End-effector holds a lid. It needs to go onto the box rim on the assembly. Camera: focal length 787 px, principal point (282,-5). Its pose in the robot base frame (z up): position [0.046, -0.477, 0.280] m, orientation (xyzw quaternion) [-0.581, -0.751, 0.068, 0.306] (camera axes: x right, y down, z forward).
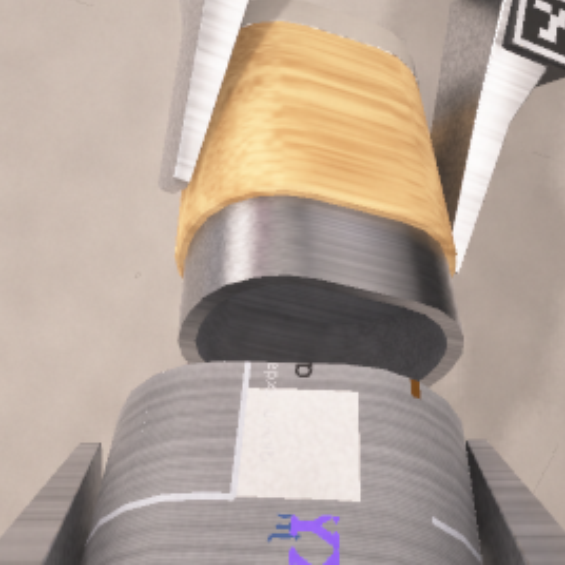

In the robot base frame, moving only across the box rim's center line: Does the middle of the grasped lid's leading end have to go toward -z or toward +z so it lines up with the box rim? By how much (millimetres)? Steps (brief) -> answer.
Move to the right ≈ 5.5 mm, along [-0.17, 0.90, 0.41]
Move away from the viewer ≈ -1.3 mm, along [0.34, 0.44, -0.83]
z: 5.5 × 0.41 + -1.3 × -0.83 = 3.3 mm
Answer: +z, 3.3 mm
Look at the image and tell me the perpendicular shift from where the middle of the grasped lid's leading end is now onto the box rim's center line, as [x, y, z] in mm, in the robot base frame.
[-1.4, 4.4, 3.3]
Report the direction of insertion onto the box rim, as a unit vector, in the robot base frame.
[-0.92, 0.00, -0.38]
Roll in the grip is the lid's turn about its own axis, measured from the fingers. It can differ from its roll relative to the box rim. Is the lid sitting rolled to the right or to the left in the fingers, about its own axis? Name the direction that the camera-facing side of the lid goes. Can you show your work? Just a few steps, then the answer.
Across its leading end, its midline runs from (121,437) to (464,448)
Square in the fingers, that would run from (120,432) to (463,453)
So it's rolled about 3° to the left
Answer: Left
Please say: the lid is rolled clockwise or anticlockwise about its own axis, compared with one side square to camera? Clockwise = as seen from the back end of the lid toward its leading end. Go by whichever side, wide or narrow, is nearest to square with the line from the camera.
Anticlockwise
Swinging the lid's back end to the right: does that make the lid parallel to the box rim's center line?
Yes
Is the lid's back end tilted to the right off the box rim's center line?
No
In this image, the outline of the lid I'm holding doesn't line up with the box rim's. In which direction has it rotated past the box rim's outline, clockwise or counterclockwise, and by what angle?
Counterclockwise, 25°.
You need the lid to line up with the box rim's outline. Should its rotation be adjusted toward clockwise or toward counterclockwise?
It should be adjusted toward clockwise.
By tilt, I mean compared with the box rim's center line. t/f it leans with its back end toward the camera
true
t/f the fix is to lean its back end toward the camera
false
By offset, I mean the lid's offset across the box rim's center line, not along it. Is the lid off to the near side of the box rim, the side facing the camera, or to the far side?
far
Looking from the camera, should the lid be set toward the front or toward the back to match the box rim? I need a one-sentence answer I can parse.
It should be set toward the front.
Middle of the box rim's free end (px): (322,346)
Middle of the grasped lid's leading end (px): (290,442)
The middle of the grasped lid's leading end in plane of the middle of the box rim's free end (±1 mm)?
No
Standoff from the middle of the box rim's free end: 13.8 mm
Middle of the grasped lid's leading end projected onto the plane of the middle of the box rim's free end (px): (287,352)
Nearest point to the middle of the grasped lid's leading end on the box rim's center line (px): (327,437)
